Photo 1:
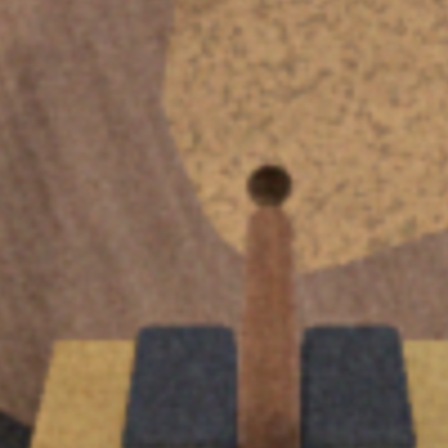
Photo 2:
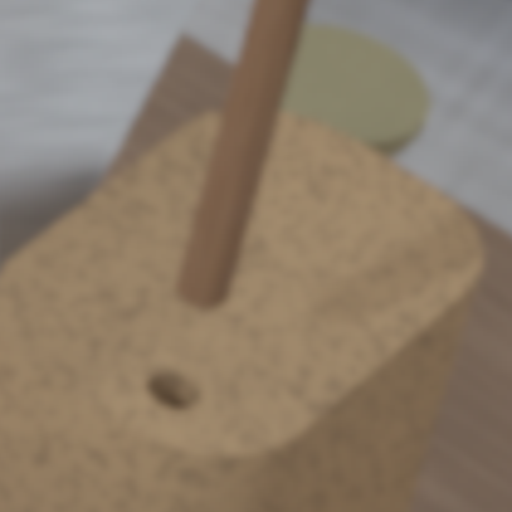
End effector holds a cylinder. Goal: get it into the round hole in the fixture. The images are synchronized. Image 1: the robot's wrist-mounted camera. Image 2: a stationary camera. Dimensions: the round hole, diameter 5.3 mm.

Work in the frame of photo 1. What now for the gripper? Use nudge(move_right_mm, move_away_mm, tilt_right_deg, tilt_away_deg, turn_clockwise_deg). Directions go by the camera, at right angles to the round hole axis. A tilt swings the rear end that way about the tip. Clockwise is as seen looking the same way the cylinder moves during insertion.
nudge(0.0, -0.1, 0, 0, 0)

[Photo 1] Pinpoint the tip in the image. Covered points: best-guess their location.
x=269, y=226

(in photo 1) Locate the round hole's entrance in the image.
x=269, y=186

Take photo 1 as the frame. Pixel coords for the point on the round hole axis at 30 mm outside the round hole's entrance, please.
x=269, y=298

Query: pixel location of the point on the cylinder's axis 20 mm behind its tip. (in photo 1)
x=269, y=305

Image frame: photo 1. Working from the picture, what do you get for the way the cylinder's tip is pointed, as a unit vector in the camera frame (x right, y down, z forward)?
[0.00, -0.40, 0.92]

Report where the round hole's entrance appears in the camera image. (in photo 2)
x=173, y=390

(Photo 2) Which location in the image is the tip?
x=200, y=296

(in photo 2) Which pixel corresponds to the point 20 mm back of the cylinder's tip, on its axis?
x=247, y=127

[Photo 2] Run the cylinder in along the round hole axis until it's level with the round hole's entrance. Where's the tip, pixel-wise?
x=174, y=391

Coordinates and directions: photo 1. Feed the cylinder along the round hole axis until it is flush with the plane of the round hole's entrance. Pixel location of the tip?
x=269, y=187
